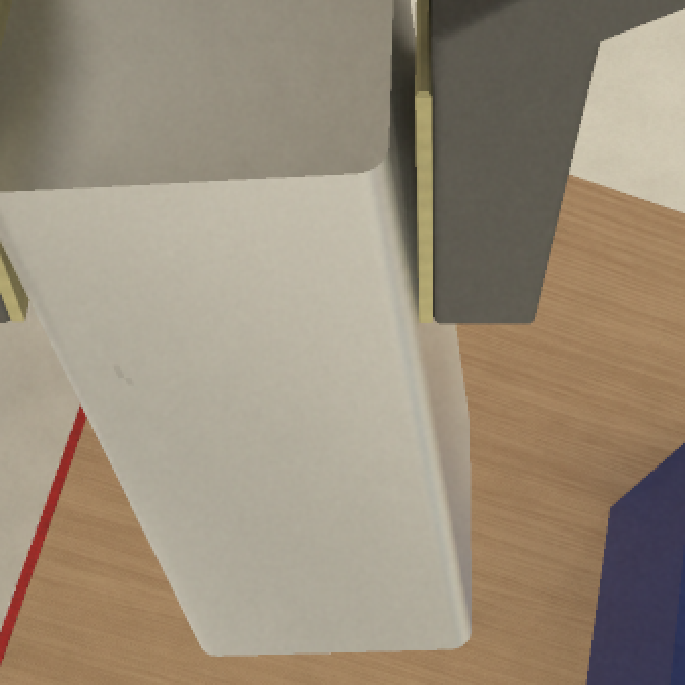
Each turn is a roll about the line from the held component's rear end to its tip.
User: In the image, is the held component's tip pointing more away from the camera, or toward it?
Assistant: Away
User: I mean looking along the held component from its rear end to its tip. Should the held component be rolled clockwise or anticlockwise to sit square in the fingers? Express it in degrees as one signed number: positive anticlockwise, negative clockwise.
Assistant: 0
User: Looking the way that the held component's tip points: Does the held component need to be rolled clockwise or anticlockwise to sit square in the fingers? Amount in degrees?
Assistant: 0 deg
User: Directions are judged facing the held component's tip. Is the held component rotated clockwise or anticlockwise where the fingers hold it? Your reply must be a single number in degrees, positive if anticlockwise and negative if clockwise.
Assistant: 0
